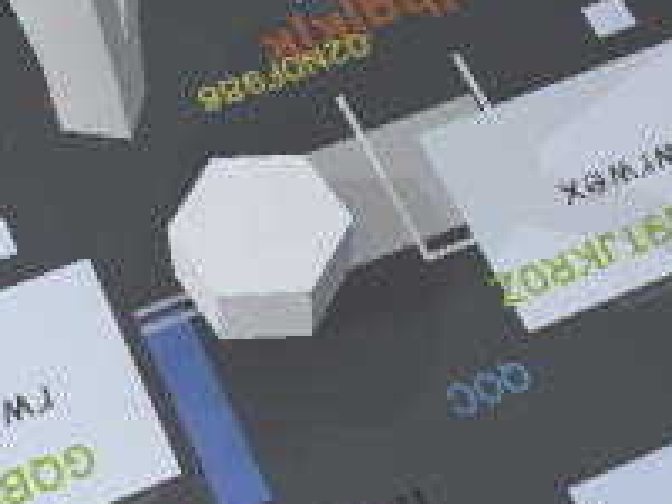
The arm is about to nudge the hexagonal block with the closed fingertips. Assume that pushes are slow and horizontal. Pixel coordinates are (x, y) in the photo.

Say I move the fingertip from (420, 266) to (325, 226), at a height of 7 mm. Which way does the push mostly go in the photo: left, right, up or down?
left

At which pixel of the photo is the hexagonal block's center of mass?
(262, 246)

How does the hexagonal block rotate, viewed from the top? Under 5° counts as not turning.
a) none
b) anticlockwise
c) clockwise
b
